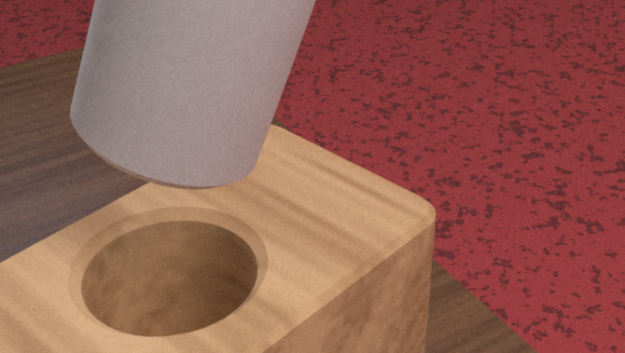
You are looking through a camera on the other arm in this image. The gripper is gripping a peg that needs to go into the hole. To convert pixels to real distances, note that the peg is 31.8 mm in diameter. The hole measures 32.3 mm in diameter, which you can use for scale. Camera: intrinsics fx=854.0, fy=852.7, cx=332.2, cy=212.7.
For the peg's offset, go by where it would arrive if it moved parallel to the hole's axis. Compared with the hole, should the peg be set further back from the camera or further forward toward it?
Further forward

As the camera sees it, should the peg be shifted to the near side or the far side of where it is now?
the near side

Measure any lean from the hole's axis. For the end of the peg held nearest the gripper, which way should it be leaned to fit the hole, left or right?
left

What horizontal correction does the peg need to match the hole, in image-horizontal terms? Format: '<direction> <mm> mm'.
left 2.4 mm

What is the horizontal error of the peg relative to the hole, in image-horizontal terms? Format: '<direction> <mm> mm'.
right 2.4 mm
